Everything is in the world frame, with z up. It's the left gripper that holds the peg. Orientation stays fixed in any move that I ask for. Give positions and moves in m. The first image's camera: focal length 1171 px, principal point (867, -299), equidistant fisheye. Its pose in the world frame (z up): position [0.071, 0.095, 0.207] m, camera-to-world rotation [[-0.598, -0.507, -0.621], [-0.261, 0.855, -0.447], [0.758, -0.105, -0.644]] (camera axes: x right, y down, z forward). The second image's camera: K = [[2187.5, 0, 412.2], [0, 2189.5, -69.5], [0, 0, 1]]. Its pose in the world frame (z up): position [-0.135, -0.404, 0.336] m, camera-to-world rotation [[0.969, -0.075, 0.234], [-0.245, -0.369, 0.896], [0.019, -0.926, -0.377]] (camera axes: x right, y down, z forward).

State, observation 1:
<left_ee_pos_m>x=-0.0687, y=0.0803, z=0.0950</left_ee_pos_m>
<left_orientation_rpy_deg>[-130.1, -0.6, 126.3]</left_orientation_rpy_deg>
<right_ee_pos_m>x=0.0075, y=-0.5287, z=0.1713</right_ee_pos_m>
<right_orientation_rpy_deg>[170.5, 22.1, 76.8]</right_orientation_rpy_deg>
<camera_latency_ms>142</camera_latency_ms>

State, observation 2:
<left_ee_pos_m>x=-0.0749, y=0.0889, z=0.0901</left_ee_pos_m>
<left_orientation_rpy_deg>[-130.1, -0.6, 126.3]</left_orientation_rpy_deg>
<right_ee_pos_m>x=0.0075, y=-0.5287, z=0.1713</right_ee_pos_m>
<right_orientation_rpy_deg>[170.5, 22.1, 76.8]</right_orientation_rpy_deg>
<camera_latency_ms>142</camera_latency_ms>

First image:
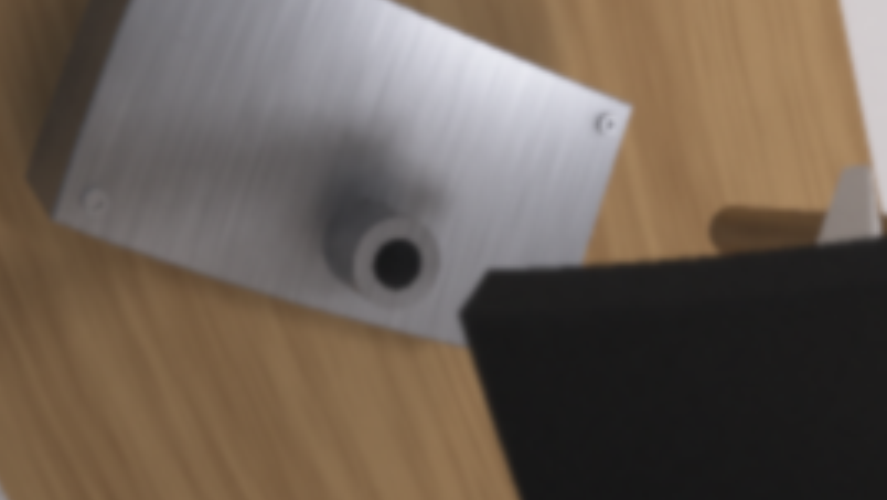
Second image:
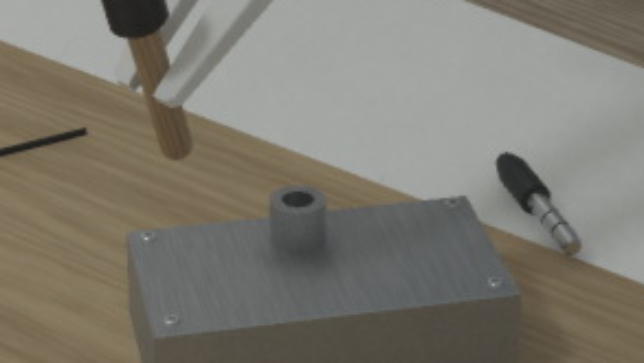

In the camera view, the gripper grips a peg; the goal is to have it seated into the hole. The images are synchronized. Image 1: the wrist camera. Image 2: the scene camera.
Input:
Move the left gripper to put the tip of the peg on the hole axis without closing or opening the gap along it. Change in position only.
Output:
x=0.0356, y=0.0227, z=0.0000
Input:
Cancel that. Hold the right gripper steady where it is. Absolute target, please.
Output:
x=0.0075, y=-0.5287, z=0.1713
